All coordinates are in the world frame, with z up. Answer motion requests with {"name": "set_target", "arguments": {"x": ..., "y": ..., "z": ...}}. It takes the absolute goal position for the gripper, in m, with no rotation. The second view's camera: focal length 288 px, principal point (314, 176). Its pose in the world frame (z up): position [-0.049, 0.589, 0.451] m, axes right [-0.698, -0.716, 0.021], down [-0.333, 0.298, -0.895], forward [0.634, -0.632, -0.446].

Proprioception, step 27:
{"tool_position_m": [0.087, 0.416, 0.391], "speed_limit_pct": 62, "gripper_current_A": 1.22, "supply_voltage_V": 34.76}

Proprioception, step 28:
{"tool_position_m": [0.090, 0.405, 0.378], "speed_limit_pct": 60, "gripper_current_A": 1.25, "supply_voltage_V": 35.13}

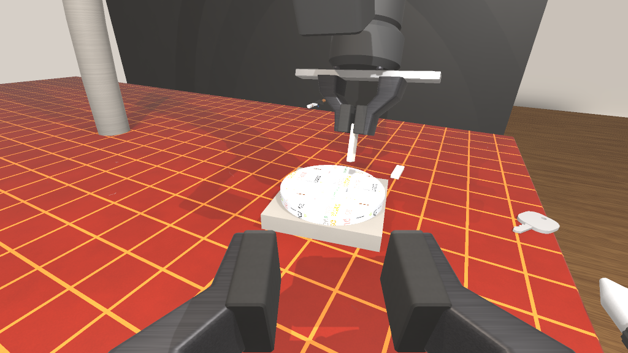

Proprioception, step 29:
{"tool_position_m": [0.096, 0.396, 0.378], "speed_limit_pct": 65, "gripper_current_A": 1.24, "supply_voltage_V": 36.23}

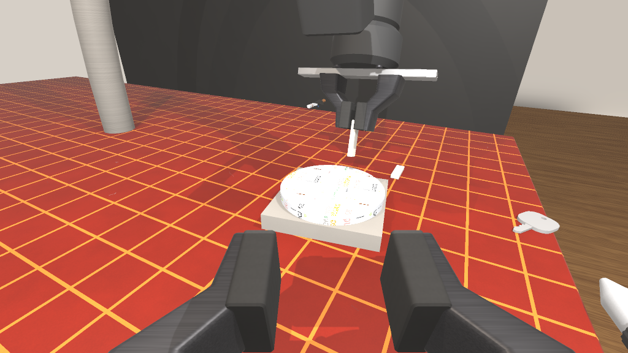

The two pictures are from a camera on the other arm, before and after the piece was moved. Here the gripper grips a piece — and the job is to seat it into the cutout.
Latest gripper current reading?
1.24 A
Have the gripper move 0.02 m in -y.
{"name": "set_target", "arguments": {"x": 0.096, "y": 0.376, "z": 0.378}}
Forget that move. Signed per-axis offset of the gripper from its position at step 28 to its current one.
[0.006, -0.009, 0.000]
